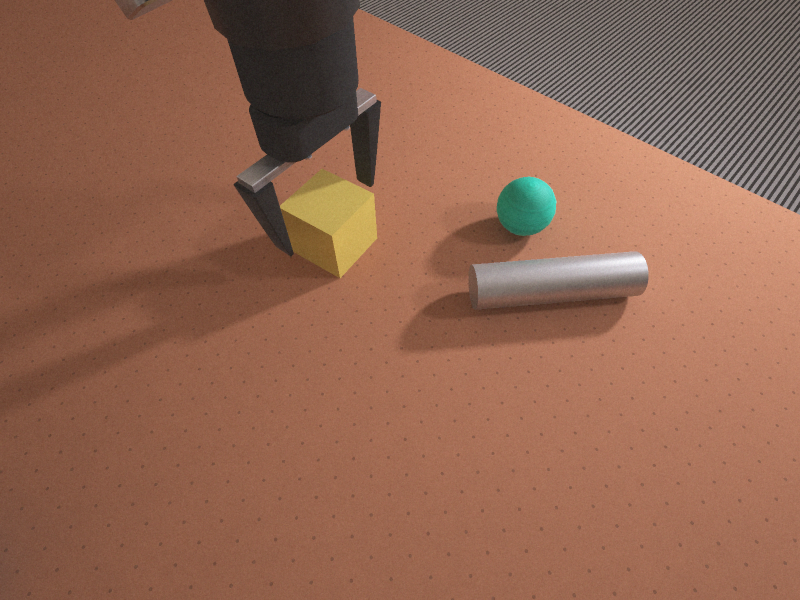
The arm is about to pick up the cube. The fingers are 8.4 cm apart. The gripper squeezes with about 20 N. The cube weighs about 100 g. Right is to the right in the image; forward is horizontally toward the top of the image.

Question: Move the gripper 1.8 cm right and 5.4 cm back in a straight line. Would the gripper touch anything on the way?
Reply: Yes
